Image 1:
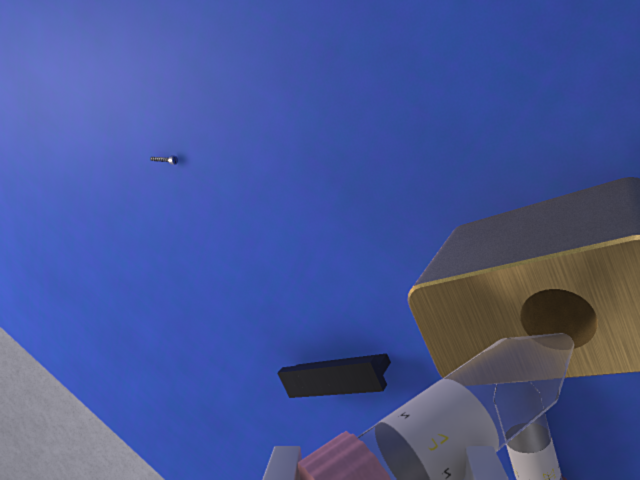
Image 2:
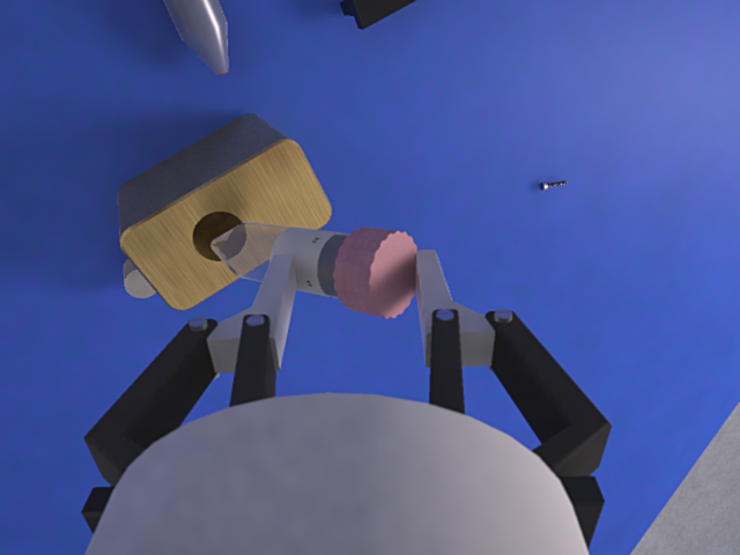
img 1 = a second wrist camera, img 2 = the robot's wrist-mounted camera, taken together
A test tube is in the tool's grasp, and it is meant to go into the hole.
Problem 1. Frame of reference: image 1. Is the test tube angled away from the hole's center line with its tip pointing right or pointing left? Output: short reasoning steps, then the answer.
Tip at (565, 341)
50 mm back along its center line: (446, 430)
If it were straight, that would be at (553, 463)
The difference has a component of 114.4 px left
At about 4.63 px/mm, that's 114.4 / 4.63 = 24.7 mm
Its rear end leans asin(24.7 / 50) = 30° that way, so its tip points right
So: Right

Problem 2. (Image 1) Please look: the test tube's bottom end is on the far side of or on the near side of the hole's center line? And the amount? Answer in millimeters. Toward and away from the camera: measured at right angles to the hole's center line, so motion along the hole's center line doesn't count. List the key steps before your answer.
Image 1: tip at (565, 341), hole at (557, 320)
Image 2: tip at (216, 245), hole at (220, 236)
Let g be the gap along the axis, d the offset away from image 1's camera, and s the offset to the right in image 1
s ≈ 2.9 mm
In image 1 it looks 5.8 mm out along the axis: 0.5 g + 0.87 d - 0.01 s = 5.8
In image 2 it looks 2.5 mm out along the axis: 0.38 g - 0.89 d - 0.23 s = 2.5
Solving: g = 10.2 mm, d = 0.8 mm
So: Far side, 0.8 mm

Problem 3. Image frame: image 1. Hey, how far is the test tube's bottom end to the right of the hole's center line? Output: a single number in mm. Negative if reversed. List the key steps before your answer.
Tip at (565, 341), hole at (557, 320)
Gap along the axis ≈ 10.3 mm
Pushed straight in, it lands at (567, 324)
Its miss has a component of 10.4 px right
Scale that way ≈ 3.54 px/mm
Offset = 10.4 / 3.54 = 2.9 mm
So: 2.9

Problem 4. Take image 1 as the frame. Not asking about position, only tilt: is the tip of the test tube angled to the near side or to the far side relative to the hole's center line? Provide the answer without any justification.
Near side
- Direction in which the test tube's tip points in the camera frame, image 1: [0.83, -0.37, 0.41]
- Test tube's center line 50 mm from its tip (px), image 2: (306, 260)
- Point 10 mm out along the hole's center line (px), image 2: (224, 245)
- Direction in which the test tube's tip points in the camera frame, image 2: [-0.79, -0.14, 0.59]
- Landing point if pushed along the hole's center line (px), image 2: (212, 236)
